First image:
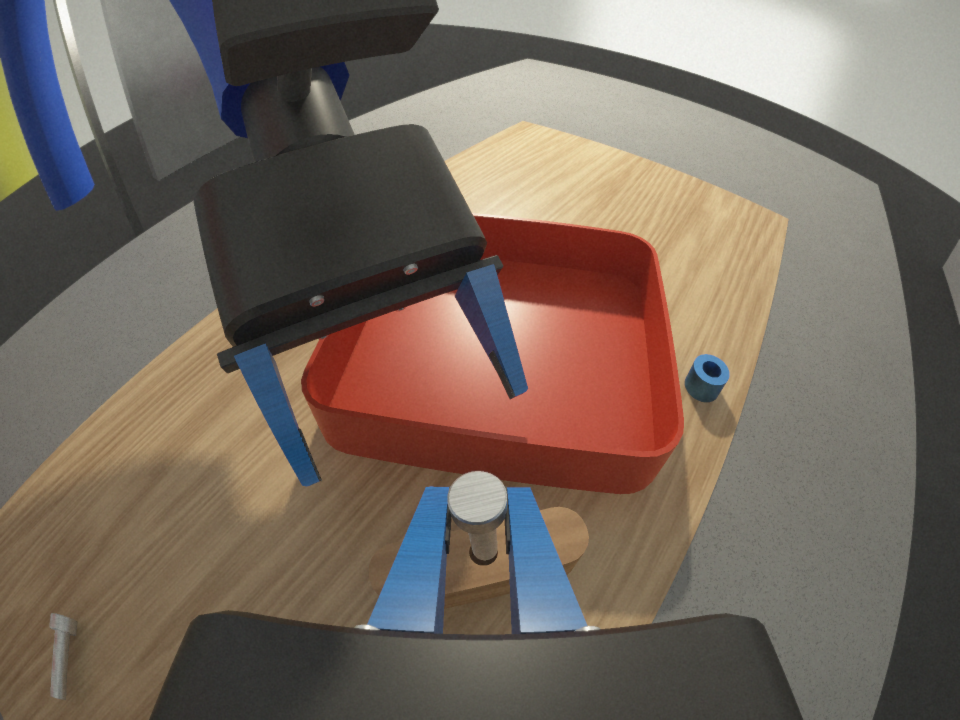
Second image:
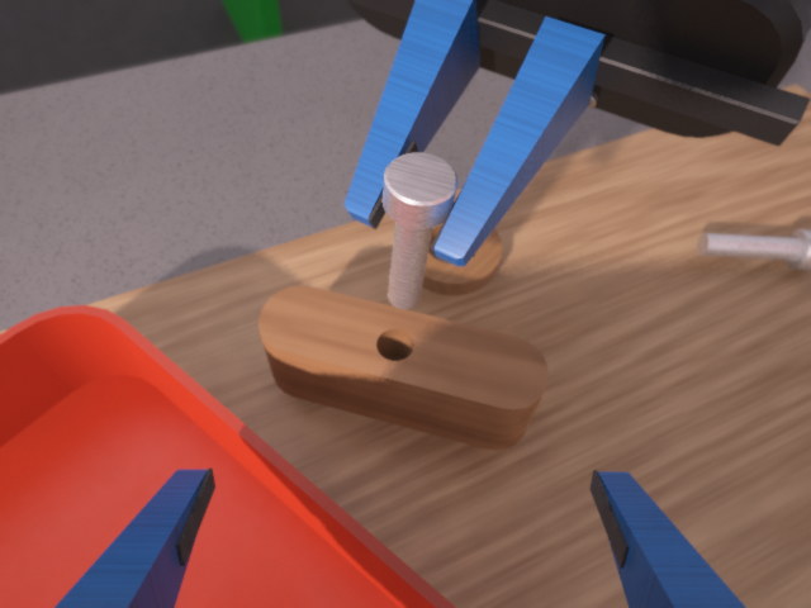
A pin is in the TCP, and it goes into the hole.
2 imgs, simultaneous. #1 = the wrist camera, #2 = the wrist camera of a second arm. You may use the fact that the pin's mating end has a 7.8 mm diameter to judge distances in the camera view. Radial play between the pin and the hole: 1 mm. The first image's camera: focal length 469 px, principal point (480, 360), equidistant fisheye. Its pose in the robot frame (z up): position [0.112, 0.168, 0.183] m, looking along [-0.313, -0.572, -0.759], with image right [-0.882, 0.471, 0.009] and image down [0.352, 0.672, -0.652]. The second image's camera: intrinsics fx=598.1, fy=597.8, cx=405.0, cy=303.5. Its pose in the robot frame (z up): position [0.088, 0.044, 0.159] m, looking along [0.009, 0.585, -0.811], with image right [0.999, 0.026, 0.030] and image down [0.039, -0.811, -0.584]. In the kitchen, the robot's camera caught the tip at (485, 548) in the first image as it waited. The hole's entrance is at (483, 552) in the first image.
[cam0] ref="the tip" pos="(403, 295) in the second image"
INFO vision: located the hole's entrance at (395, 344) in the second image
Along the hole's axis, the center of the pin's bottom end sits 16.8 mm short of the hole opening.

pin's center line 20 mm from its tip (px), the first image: (481, 526)
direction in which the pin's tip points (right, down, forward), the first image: [0.06, 0.65, 0.75]
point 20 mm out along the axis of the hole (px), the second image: (396, 299)
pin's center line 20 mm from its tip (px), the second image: (411, 243)
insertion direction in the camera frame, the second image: [-0.03, 0.58, 0.81]
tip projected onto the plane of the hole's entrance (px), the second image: (402, 333)
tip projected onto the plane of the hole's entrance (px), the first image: (484, 563)
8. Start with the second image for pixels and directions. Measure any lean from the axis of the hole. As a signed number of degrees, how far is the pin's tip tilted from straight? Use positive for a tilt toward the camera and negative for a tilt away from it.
-2°
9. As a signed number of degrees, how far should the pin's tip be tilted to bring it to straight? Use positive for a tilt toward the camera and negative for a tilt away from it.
+2°
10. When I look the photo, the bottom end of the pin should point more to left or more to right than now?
right
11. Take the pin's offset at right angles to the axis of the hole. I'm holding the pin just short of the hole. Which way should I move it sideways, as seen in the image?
Left.
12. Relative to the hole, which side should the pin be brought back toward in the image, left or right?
Left
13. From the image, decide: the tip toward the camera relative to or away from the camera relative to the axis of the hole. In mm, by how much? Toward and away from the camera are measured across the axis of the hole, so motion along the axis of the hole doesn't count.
away, 3.5 mm
